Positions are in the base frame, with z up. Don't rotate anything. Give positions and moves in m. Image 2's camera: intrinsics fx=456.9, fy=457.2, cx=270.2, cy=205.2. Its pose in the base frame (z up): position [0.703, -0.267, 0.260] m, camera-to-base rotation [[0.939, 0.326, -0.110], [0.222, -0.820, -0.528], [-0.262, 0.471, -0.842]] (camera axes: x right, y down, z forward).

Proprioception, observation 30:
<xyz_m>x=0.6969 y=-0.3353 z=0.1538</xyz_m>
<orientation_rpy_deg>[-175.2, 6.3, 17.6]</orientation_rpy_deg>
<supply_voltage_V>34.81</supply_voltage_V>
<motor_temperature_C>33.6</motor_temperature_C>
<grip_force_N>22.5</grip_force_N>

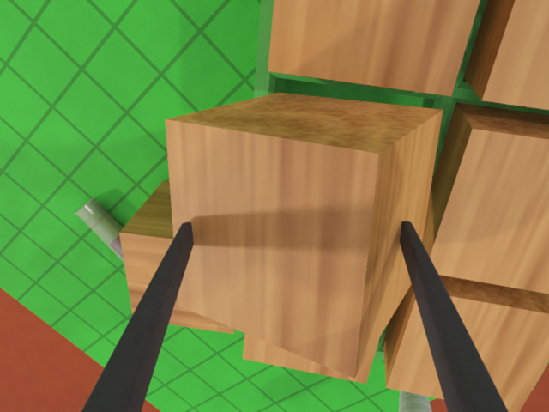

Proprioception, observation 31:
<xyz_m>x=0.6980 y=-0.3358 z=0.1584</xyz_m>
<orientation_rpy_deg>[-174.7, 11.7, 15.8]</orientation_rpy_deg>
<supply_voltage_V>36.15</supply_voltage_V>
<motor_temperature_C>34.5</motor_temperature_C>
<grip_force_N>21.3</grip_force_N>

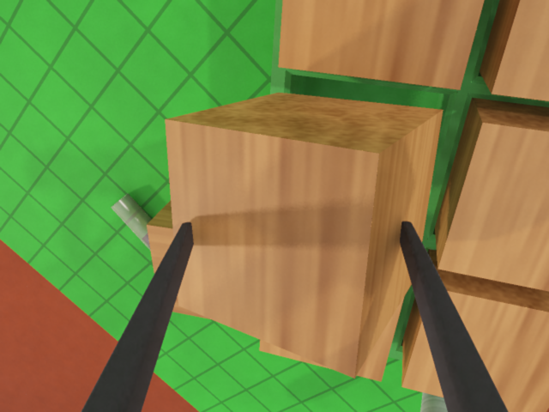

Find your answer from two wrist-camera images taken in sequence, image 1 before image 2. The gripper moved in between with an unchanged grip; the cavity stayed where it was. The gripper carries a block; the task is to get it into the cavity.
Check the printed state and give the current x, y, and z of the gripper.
x=0.6980 y=-0.3358 z=0.1584

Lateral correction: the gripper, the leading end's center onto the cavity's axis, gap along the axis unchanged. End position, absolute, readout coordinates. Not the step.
x=0.6988 y=-0.3370 z=0.1584

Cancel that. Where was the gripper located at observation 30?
x=0.6969 y=-0.3353 z=0.1538

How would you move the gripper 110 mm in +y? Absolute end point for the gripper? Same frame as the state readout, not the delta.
x=0.6980 y=-0.2258 z=0.1584
